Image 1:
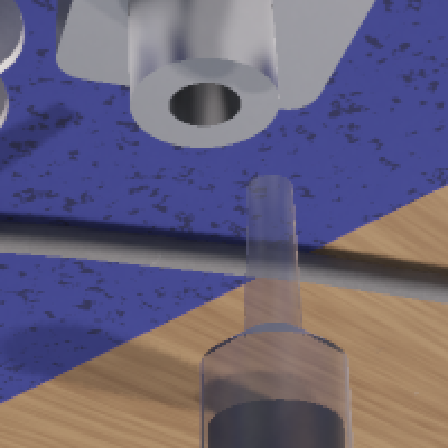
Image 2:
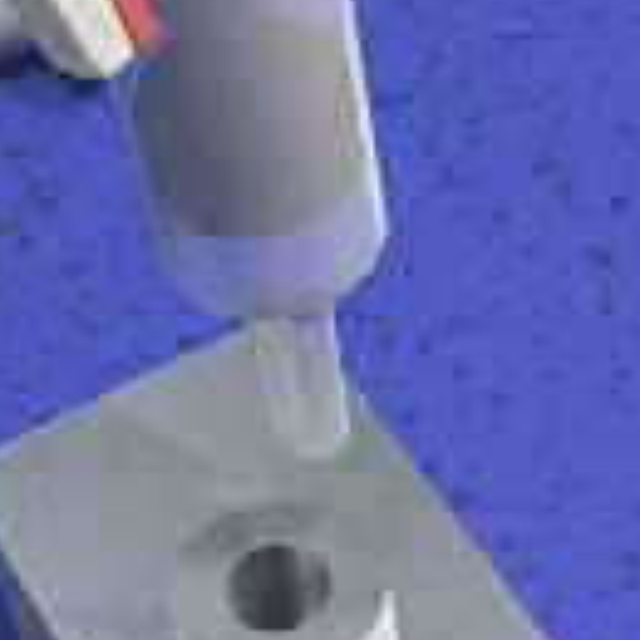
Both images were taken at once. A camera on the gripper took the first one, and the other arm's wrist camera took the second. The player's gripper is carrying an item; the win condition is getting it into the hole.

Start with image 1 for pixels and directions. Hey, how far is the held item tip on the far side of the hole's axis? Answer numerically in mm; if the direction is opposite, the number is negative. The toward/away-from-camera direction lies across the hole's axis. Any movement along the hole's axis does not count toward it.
0

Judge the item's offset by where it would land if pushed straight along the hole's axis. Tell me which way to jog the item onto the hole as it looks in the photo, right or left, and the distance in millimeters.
Left, 6 millimeters

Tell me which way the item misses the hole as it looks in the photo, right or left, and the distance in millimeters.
Right, 6 millimeters

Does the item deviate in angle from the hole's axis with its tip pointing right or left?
right
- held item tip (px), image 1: (270, 187)
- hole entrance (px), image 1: (205, 105)
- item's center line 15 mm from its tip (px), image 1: (273, 324)
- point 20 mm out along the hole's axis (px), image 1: (213, 279)
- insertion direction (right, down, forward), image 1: [-0.06, -0.89, 0.45]
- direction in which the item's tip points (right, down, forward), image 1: [-0.02, -0.89, 0.46]
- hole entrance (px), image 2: (277, 588)
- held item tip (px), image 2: (315, 433)
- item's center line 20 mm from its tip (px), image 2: (270, 224)
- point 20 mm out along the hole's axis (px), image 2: (240, 397)
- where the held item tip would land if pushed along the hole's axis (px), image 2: (330, 529)
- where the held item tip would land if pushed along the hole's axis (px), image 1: (263, 98)
